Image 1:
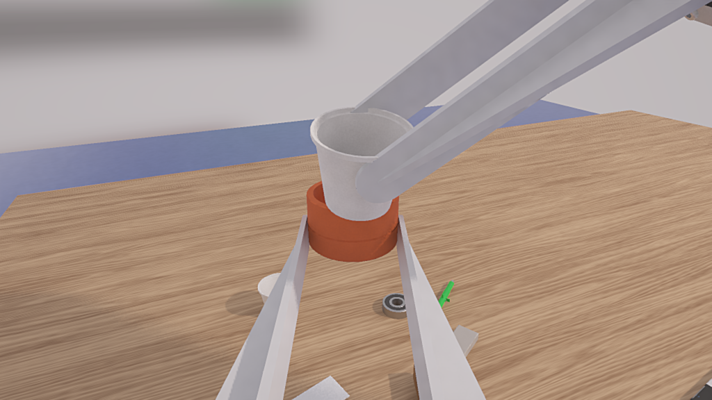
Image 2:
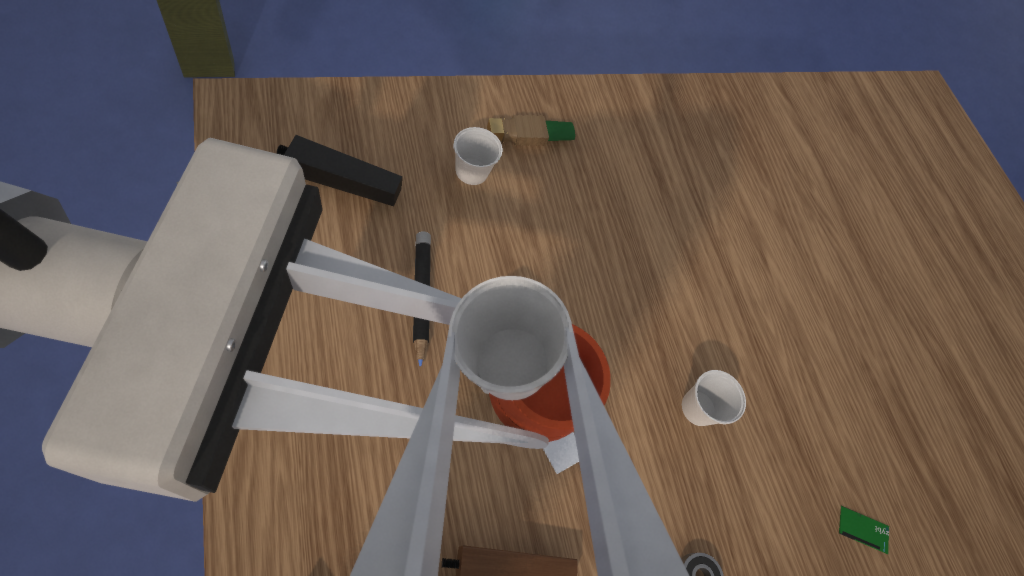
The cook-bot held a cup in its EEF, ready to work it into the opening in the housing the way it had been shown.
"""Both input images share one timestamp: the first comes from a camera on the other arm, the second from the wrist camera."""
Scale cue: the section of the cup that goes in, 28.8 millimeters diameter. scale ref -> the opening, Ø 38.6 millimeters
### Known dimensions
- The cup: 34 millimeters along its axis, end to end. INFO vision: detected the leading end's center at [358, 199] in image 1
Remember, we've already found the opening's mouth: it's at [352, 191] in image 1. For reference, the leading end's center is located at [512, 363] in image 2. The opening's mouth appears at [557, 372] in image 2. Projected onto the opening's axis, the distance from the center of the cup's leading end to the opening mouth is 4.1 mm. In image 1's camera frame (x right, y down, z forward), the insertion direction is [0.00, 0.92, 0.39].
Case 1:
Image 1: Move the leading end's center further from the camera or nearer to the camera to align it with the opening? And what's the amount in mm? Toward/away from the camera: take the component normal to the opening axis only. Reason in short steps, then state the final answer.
Image 1: leading end at [358, 199], opening at [352, 191]
Image 2: leading end at [512, 363], opening at [557, 372]
Let g be the gap along the axis, d the offset away from image 1's camera, and s the offset to the right in image 1
s ≈ 2.4 mm
In image 1 it looks -3.5 mm out along the axis: 0.93 g + 0.38 d = -3.5
In image 2 it looks -14.4 mm across the axis (down is positive): 0.81 d + 0.59 s = -14.4
Solving: g = 4.2 mm, d = -19.5 mm
Answer: 19.5 mm further
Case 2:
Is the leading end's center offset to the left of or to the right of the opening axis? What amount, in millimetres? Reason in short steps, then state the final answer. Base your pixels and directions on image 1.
Leading end at [358, 199], opening at [352, 191]
Gap along the axis ≈ 4.1 mm
Pushed straight in, it lands at [358, 208]
Its miss has a component of 5.2 px to the right
Scale that way ≈ 2.15 px/mm
Offset = 5.2 / 2.15 = 2.4 mm
Answer: 2.4 mm right
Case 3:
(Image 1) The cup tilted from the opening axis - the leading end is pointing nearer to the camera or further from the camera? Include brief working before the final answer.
If it were straight, the cup would be seen about 67° from end-on
It's seen about 52° from end-on
Its tail end leans 67 - 52 = 15° nearer to the camera, so its leading end points further from the camera
Answer: further
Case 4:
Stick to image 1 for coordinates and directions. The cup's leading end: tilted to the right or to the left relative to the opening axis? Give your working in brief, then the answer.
Leading end at [358, 199]
30 mm back along its center line: [362, 139]
If it were straight, that would be at [358, 132]
The difference has a component of 4.2 px to the right
At about 2.48 px/mm, that's 4.2 / 2.48 = 1.7 mm
Its tail end leans asin(1.7 / 30) = 3° that way, so its leading end points to the left
Answer: left
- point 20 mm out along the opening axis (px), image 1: [352, 151]
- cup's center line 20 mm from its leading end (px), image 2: [511, 346]
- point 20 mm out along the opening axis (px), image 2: [574, 356]
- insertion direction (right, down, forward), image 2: [-0.24, 0.41, 0.88]
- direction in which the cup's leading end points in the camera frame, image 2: [0.02, 0.41, 0.91]
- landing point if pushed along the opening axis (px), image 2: [509, 366]
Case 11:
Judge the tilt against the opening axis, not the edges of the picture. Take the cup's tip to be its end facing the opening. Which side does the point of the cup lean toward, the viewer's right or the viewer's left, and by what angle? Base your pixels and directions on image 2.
The viewer's right, 15°
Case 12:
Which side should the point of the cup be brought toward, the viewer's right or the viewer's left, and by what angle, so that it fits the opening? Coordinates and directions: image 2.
The viewer's left, 15°
